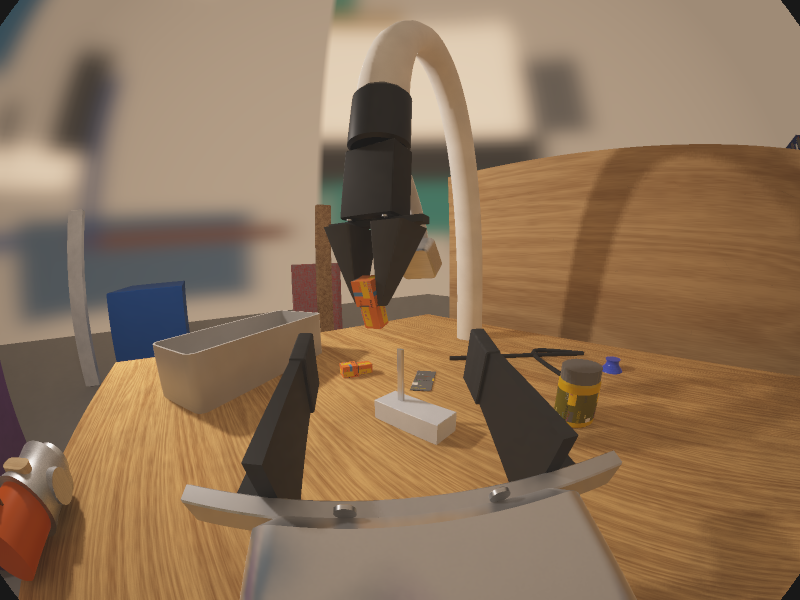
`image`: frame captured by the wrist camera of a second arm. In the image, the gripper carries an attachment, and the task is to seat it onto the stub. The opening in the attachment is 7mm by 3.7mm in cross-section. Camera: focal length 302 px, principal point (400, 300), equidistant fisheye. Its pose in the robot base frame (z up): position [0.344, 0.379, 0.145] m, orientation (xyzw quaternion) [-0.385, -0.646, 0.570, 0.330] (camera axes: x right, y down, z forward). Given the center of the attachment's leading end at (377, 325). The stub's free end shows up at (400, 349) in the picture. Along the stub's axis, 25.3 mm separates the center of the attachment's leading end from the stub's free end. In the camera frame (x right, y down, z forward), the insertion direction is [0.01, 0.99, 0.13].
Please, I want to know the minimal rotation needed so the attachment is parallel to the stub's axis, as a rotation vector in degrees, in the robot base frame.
[-3, -15, 0]

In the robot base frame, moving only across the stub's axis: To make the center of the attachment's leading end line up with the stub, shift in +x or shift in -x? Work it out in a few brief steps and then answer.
Move right ≈ 19.1 mm, along [-0.52, 0.85, 0.00]
Move away from the camera ≈ 16.2 mm, along [-0.85, -0.52, 0.00]
x: 19.1 × -0.52 + 16.2 × -0.85 = -23.7 mm
Final answer: -x

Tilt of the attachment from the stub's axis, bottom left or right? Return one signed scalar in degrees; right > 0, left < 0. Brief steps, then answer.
Bottom at (377, 325)
30 mm back along its center line: (368, 290)
If it were straight, that would be at (376, 288)
The difference has a component of 7.1 px left
At about 1.27 px/mm, that's 7.1 / 1.27 = 5.6 mm
Its top leans asin(5.6 / 30) = 11° that way, so its bottom points right
Final answer: 11

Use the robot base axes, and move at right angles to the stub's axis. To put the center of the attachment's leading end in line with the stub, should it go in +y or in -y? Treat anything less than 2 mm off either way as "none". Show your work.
Move right ≈ 19.1 mm, along [-0.52, 0.85, 0.00]
Move away from the camera ≈ 16.2 mm, along [-0.85, -0.52, 0.00]
y: 19.1 × 0.85 + 16.2 × -0.52 = 7.8 mm
Final answer: +y

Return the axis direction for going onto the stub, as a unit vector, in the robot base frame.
[0.00, 0.00, -1.00]

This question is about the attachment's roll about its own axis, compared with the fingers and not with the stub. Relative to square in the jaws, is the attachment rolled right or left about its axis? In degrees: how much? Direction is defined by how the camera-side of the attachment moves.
0°

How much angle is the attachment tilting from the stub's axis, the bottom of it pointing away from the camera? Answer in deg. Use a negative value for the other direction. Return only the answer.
11

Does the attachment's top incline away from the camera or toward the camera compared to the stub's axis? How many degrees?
11° toward

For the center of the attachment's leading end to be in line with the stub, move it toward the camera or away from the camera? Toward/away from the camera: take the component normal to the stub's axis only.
away
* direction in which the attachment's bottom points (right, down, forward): [0.19, 0.93, 0.32]
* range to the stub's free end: 26.6 cm
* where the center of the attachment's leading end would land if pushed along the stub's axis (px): (378, 355)
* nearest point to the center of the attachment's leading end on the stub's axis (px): (399, 320)
